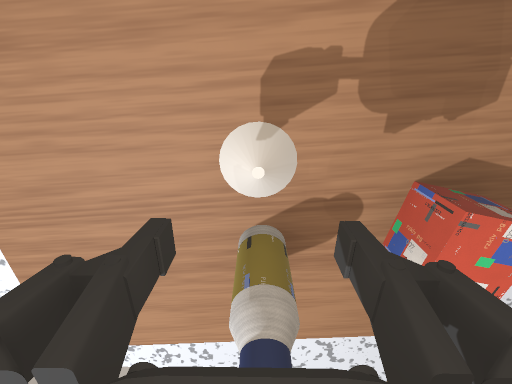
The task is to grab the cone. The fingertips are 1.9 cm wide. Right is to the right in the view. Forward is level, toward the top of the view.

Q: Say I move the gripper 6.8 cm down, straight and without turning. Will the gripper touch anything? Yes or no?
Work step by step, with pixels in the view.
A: Path of the gripper's tip: [255, 237] to [255, 182]
Height above the table: 9.9 cm to 3.1 cm
Nothing is in the way.
Answer: No

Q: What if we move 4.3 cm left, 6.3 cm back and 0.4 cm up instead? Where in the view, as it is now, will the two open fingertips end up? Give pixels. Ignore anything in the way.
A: [106, 341] and [241, 343]

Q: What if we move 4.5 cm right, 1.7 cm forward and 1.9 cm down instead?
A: [273, 184] and [421, 187]

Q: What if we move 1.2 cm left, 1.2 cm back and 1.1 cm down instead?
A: [159, 244] and [302, 246]

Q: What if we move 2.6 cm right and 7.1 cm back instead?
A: [237, 344] and [366, 346]

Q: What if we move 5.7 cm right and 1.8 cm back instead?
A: [300, 269] and [452, 271]

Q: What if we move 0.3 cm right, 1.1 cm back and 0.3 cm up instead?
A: [182, 260] and [341, 263]

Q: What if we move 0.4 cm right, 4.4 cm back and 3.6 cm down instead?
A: [206, 263] and [317, 264]
